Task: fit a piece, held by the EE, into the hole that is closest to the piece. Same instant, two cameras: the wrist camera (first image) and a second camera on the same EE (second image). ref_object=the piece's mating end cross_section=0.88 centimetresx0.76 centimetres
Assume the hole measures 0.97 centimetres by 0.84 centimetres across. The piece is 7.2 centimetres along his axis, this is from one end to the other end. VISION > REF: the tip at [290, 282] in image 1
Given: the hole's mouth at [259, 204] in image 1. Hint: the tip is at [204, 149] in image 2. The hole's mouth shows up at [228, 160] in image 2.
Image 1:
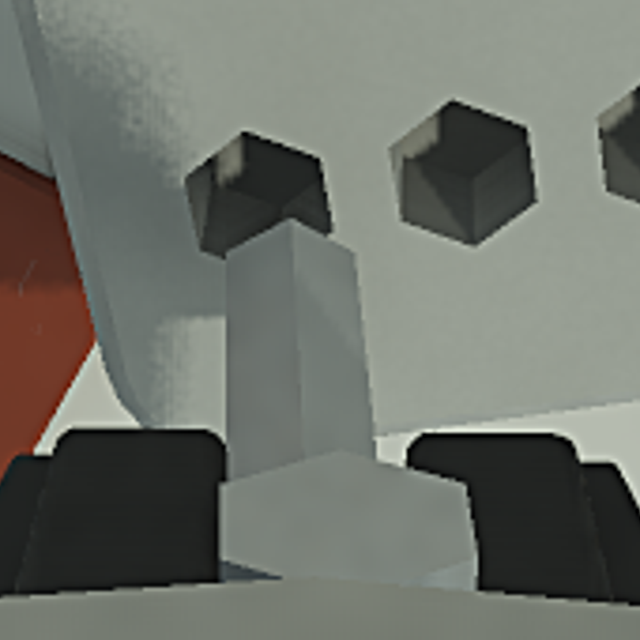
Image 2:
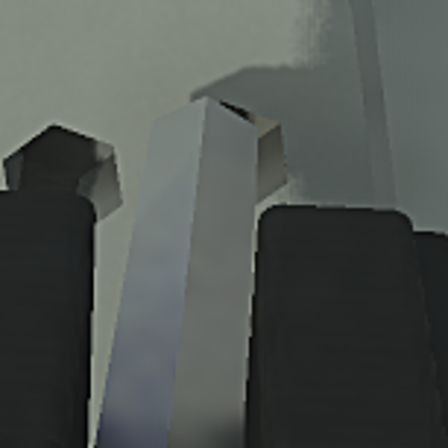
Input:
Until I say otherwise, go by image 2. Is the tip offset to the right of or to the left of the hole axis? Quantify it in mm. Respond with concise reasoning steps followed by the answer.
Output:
Tip at [204, 149], hole at [228, 160]
Gap along the axis ≈ 4.6 mm
Pushed straight in, it lands at [202, 122]
Its miss has a component of 23.7 px to the left
Scale that way ≈ 13.42 px/mm
Offset = 23.7 / 13.42 = 1.8 mm
Final answer: 1.8 mm left

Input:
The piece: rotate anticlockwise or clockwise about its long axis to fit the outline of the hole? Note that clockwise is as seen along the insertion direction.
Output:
anticlockwise

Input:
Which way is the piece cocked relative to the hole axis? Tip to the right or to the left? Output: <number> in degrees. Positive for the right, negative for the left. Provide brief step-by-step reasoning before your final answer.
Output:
Tip at [204, 149]
30 mm back along its center line: [178, 382]
If it were straight, that would be at [214, 381]
The difference has a component of 36.4 px to the left
At about 17.8 px/mm, that's 36.4 / 17.8 = 2.0 mm
Its rear end leans asin(2.0 / 30) = 4° that way, so its tip points to the right
Final answer: 4

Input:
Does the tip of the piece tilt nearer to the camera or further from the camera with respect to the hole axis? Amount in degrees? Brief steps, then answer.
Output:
Tip at [204, 149]
30 mm back along its center line: [178, 382]
If it were straight, that would be at [214, 381]
The difference has a component of 0.3 px nearer to the camera
At about 15.93 px/mm, that's 0.3 / 15.93 = 0.0 mm
Its rear end leans asin(0.0 / 30) = 0° that way
Final answer: 0°

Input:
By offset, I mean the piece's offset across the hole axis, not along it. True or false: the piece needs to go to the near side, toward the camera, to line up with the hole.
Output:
False
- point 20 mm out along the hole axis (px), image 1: [238, 355]
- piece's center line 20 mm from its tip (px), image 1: [298, 444]
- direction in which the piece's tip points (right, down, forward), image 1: [-0.05, -0.53, 0.85]
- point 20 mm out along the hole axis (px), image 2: [239, 297]
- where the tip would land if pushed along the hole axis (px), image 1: [293, 250]

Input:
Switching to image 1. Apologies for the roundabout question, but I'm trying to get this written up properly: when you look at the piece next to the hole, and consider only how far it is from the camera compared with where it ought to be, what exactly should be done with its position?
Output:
Move it closer to the camera

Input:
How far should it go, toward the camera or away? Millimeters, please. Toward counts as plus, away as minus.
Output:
+2.7 mm
